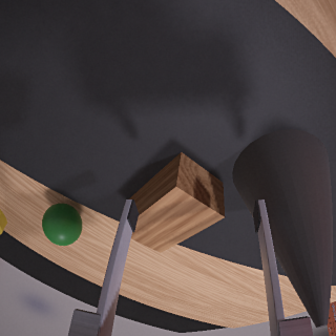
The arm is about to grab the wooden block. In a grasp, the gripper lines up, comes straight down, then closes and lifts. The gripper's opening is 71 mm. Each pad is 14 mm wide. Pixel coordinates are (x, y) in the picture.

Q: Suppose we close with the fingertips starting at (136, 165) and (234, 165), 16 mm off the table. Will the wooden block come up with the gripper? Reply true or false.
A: false
